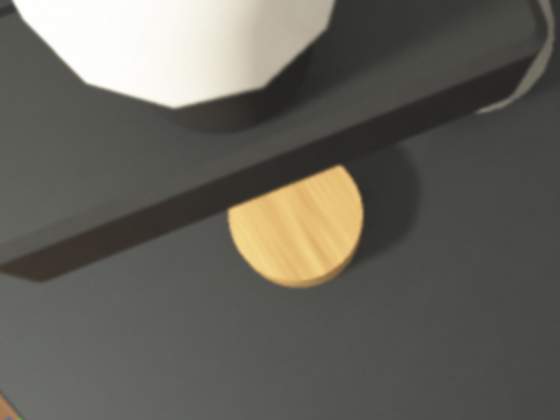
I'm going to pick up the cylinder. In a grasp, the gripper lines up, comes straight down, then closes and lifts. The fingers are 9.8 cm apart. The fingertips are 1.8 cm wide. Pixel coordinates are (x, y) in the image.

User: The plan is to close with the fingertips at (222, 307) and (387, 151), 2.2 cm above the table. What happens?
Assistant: It's held firmly, and lifts cleanly.
